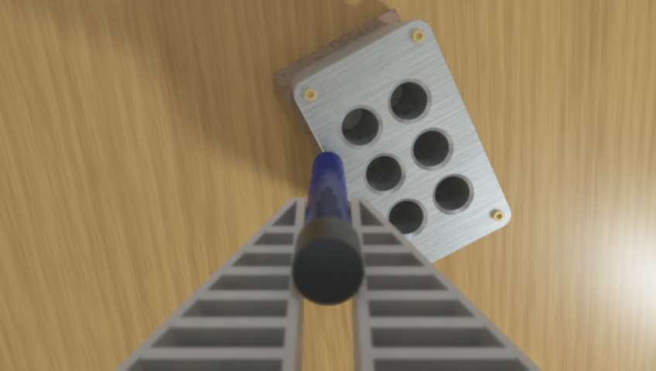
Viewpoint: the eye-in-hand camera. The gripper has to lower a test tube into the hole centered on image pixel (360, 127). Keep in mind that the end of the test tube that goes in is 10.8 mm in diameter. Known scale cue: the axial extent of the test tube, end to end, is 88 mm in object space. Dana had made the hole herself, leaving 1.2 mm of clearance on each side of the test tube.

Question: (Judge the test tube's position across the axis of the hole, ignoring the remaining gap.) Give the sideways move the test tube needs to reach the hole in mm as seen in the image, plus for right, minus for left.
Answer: +11.7 mm

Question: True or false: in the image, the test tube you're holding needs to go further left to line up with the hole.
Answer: False

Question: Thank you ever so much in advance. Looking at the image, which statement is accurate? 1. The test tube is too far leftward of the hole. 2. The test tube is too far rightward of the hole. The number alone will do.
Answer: 1

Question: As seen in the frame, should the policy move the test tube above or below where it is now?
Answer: Above

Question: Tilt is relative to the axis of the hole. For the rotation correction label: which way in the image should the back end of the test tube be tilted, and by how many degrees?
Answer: Right, 5°

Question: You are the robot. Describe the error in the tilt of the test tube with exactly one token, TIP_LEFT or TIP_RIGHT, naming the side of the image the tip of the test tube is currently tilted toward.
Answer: TIP_RIGHT
